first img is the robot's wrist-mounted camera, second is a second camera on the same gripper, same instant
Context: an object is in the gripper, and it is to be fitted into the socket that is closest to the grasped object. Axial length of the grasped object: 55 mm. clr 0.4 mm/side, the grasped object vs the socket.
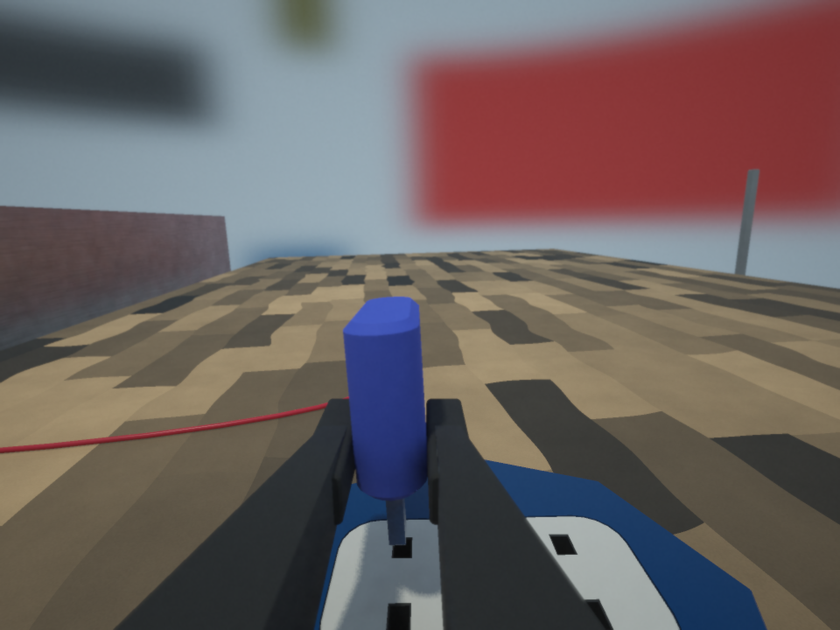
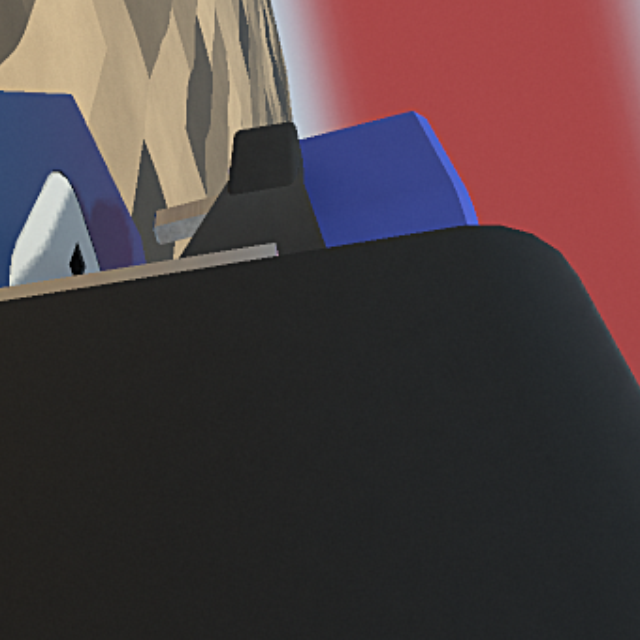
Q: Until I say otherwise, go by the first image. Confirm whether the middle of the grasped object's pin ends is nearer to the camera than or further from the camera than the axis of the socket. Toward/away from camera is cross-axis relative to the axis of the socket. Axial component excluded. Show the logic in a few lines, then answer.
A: The first image: leading end at [400, 509], socket at [400, 579]
The second image: leading end at [152, 258], socket at [65, 300]
Let g be the gap along the axis, d the offset away from the first image's camera, and s the offset to the right in the first image
s ≈ 0.5 mm
In the first image it looks 16.0 mm out along the axis: 0.72 g + 0.69 d = 16.0
In the second image it looks 15.9 mm out along the axis: 0.95 g + 0.26 d + 0.18 s = 15.9
Solving: g = 14.4 mm, d = 8.2 mm
So: Further

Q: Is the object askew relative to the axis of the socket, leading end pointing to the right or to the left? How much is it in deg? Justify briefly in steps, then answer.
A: Leading end at [400, 509]
50 mm back along its center line: [386, 329]
If it were straight, that would be at [393, 330]
The difference has a component of 6.6 px to the left
At about 4.03 px/mm, that's 6.6 / 4.03 = 1.6 mm
Its tail end leans asin(1.6 / 50) = 2° that way, so its leading end points to the right
So: Right, 2 degrees

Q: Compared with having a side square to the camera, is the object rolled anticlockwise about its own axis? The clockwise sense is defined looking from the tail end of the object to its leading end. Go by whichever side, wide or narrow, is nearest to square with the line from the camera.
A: No

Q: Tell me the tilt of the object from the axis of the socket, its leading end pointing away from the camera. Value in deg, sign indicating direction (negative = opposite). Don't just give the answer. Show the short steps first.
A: If it were straight, the object would be seen about 53° from end-on
It's seen about 56° from end-on
Its tail end leans 56 - 53 = 3° further from the camera, so its leading end points nearer to the camera
So: -3

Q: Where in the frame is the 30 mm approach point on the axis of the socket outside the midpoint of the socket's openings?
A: [396, 475]

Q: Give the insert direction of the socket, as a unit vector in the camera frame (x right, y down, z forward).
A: [0.02, 0.98, 0.21]

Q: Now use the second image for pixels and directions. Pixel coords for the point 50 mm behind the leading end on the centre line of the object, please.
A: [421, 189]

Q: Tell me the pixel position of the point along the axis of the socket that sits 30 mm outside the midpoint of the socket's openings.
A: [235, 266]

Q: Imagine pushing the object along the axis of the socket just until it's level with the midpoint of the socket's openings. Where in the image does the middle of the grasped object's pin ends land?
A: [74, 274]

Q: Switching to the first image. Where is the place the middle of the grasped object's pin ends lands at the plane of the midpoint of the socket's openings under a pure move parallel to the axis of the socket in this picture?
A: [401, 555]

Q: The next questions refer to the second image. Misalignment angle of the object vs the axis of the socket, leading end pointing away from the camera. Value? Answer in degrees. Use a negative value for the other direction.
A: -1

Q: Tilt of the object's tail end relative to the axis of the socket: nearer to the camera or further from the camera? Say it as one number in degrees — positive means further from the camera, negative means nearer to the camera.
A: 1
